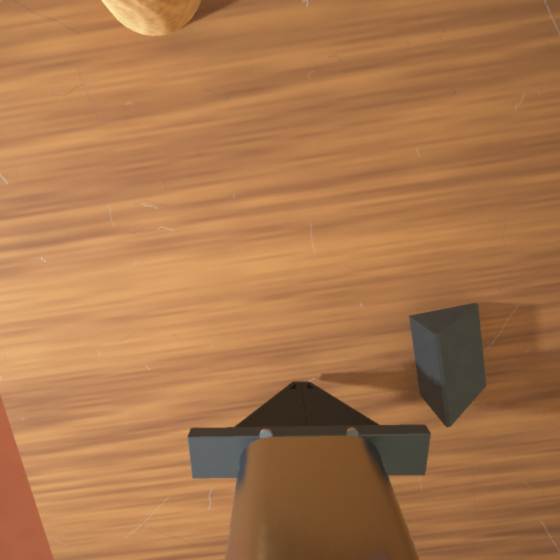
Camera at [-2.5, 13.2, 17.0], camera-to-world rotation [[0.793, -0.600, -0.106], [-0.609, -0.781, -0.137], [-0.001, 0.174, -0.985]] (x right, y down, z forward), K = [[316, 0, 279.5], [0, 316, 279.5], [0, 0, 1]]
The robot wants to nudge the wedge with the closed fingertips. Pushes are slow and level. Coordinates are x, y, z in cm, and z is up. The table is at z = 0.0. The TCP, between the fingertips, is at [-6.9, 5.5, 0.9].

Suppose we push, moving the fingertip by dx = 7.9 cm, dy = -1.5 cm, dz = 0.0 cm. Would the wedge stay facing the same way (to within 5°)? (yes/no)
no

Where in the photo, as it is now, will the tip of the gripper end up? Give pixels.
[437, 321]

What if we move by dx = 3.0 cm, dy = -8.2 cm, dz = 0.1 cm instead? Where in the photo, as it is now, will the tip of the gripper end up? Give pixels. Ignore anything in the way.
[429, 460]

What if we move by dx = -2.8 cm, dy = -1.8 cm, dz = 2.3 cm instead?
[280, 466]
